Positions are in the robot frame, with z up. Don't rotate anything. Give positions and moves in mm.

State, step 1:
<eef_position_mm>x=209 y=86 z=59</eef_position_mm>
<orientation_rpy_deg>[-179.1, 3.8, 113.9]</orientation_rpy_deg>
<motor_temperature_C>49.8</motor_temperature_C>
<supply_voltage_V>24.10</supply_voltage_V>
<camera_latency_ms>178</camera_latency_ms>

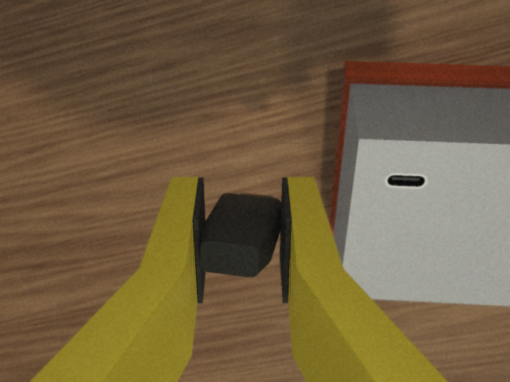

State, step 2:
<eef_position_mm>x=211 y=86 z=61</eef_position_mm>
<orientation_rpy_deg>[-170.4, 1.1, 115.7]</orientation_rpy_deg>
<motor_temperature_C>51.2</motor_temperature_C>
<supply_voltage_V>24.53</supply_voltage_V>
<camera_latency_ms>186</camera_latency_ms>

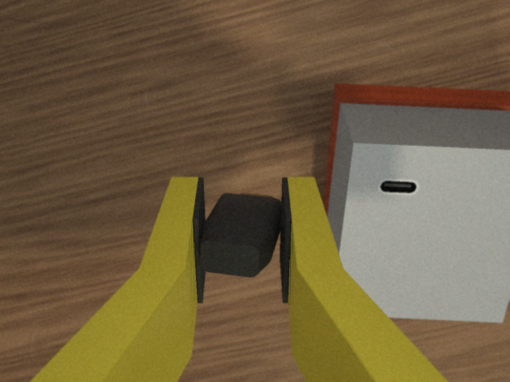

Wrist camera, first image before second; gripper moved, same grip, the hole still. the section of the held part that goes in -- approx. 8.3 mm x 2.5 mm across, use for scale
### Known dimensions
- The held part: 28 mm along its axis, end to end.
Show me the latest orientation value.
[-170.4, 1.1, 115.7]
